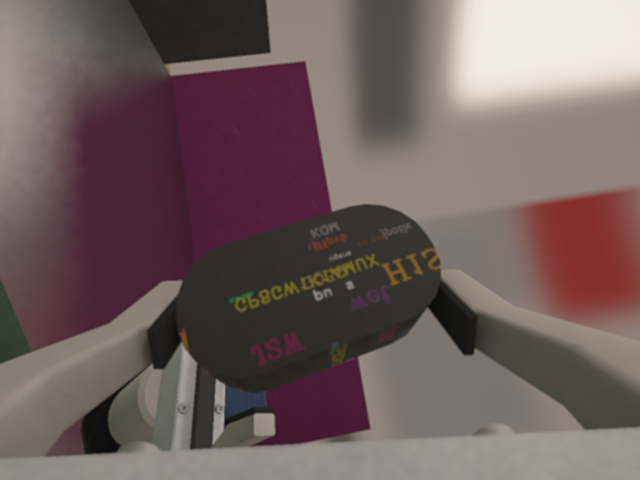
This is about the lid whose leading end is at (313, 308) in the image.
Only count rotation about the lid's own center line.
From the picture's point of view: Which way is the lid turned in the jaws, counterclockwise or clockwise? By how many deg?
18° counterclockwise
